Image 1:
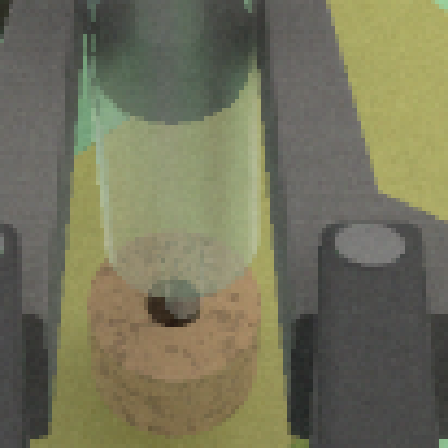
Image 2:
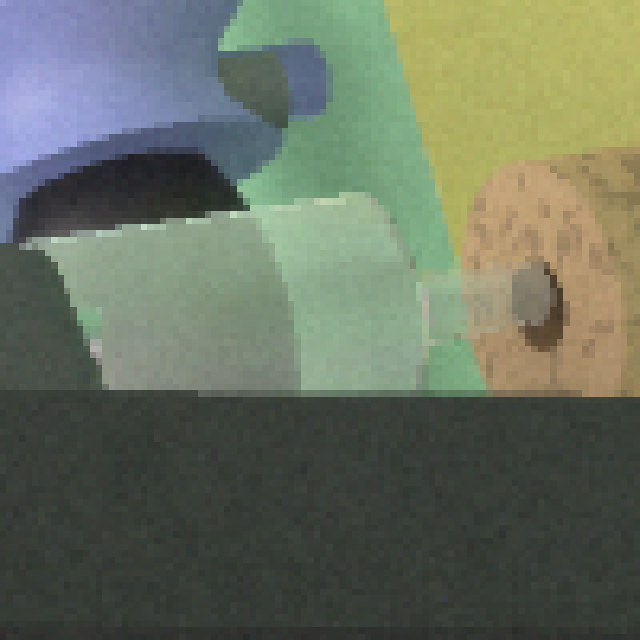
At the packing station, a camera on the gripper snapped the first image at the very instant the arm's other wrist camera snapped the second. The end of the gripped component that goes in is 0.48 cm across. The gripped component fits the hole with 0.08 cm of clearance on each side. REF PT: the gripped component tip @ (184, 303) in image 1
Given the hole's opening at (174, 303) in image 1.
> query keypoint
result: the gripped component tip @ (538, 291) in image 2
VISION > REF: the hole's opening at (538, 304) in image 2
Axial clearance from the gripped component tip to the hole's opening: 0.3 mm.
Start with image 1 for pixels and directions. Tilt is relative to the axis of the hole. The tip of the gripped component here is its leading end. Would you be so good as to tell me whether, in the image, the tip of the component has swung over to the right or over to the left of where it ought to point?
It has swung 2° over to the right.
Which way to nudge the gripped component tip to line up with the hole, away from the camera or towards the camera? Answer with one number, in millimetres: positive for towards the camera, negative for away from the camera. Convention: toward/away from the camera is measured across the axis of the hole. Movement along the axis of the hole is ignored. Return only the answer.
-0.2
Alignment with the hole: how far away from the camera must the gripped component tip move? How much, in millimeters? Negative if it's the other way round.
0.2
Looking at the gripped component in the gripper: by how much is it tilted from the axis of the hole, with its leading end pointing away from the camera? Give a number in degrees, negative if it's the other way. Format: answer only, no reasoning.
-5
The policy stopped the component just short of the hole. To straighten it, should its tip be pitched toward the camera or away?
Its tip should be pitched away from the camera.
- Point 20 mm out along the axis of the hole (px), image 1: (174, 201)
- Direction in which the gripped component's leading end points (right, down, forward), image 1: [0.04, 0.71, 0.70]
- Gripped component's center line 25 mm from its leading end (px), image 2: (180, 347)
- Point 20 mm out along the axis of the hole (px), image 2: (267, 351)
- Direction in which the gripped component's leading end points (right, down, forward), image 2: [0.97, -0.15, 0.21]
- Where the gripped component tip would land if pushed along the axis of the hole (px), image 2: (542, 291)
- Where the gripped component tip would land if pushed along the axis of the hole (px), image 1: (184, 305)
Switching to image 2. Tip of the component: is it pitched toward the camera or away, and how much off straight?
Toward, 5°
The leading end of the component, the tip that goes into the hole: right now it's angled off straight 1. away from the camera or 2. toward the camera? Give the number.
2
